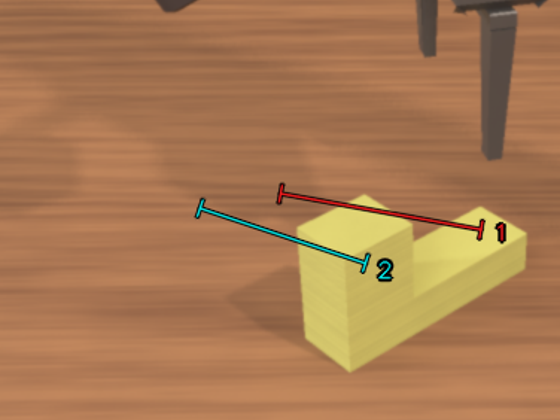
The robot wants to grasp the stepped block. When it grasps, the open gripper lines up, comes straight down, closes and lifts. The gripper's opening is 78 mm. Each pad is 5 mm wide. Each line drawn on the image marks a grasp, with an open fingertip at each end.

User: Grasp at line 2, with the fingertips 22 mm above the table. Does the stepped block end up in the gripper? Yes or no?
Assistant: No
